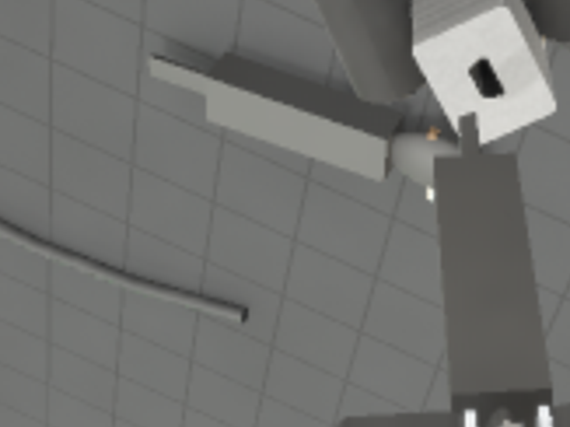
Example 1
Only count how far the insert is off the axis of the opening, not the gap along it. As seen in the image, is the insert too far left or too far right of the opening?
Too far left
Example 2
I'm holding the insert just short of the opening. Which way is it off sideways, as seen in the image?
Left.
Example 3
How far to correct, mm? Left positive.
-2.4 mm
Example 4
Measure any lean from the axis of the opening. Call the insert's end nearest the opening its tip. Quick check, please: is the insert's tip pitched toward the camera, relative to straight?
Yes
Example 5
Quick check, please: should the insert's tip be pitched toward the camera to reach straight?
No
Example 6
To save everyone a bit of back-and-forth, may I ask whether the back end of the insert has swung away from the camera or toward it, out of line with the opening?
Away
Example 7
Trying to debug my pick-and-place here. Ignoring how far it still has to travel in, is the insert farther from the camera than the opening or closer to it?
Farther
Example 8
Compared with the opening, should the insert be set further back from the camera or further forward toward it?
Further forward
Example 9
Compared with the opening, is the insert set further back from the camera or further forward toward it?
Further back
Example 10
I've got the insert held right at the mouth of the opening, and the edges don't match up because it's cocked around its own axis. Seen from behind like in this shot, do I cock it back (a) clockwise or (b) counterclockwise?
b
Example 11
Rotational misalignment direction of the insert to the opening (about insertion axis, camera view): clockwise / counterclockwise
clockwise
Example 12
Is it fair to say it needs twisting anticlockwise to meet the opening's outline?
Yes
